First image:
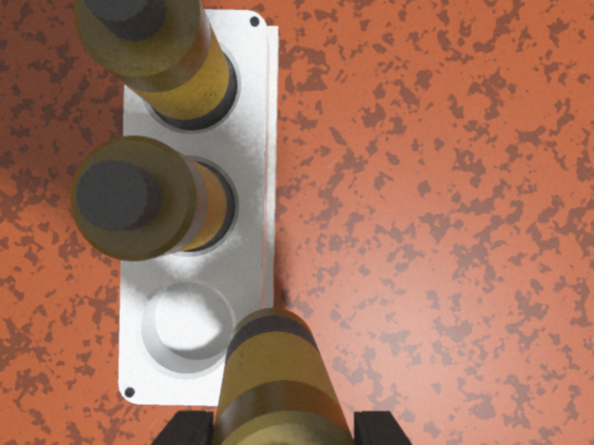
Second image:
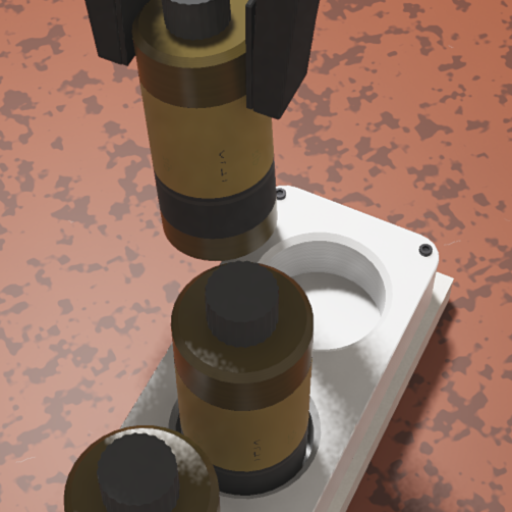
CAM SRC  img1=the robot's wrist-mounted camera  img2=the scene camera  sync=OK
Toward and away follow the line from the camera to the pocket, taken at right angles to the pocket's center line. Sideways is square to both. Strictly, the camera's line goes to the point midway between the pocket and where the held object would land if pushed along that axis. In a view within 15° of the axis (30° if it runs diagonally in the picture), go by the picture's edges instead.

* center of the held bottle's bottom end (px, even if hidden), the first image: (271, 348)
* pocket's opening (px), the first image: (185, 329)
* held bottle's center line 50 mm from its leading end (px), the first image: (278, 414)
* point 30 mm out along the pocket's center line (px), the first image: (163, 350)
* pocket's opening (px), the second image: (320, 290)
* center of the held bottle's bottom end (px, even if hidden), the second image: (220, 222)
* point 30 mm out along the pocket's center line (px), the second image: (324, 234)
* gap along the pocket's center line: 5.8 mm
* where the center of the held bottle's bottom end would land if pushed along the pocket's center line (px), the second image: (220, 232)
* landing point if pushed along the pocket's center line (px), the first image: (272, 344)
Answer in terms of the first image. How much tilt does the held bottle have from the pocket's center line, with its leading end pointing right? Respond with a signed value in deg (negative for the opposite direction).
-7.7
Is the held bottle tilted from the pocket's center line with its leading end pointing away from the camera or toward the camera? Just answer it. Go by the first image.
toward
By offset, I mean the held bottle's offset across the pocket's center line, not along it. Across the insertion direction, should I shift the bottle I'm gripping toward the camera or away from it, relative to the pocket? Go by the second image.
I should shift it toward the camera.
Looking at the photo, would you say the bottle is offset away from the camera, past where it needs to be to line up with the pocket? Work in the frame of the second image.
Yes
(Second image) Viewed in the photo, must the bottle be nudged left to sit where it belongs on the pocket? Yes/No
No
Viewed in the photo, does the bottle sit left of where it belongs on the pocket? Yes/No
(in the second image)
Yes
